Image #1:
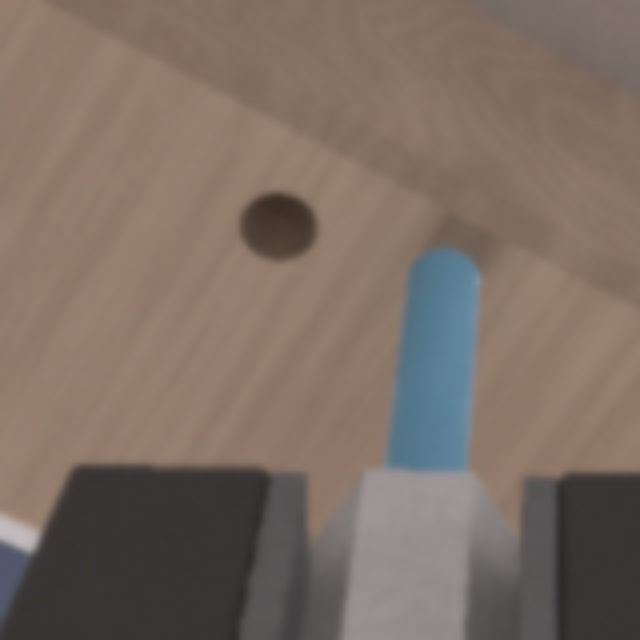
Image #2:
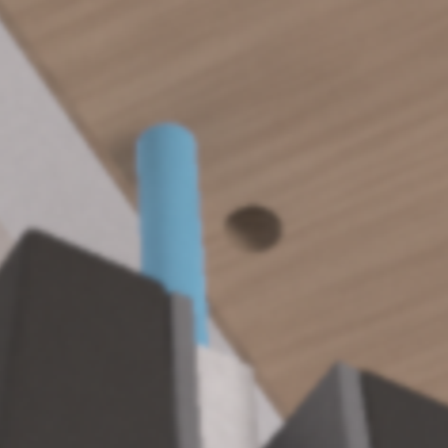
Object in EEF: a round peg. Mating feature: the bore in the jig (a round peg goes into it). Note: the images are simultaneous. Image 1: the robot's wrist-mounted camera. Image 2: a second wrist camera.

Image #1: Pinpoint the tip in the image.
(443, 279)
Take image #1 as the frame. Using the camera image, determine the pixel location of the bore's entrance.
(278, 227)
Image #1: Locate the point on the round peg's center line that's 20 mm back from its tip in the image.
(424, 485)
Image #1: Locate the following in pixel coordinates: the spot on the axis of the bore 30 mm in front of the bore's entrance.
(228, 555)
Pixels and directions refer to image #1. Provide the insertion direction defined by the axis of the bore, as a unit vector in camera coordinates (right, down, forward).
[-0.07, -0.44, 0.89]
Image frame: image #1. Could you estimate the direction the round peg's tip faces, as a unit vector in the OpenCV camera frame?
[-0.04, -0.44, 0.89]
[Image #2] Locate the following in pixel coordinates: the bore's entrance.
(252, 229)
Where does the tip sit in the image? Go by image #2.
(166, 146)
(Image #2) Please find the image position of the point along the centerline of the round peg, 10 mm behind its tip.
(170, 239)
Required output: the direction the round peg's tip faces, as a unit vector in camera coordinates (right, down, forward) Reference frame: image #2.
[-0.05, -0.58, 0.81]
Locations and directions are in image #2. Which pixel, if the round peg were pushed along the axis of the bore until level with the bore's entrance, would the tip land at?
(166, 144)
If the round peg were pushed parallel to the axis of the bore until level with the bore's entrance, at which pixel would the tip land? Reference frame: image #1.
(443, 277)
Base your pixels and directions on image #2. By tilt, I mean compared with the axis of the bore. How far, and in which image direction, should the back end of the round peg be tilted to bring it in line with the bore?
2° to the left
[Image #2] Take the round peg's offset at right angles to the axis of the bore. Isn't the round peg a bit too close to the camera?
Yes
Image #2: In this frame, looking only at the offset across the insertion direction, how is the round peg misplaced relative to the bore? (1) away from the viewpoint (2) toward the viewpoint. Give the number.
2
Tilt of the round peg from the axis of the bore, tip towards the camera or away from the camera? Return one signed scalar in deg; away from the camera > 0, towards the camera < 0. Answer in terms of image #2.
-1
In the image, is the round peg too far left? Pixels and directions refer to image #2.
Yes
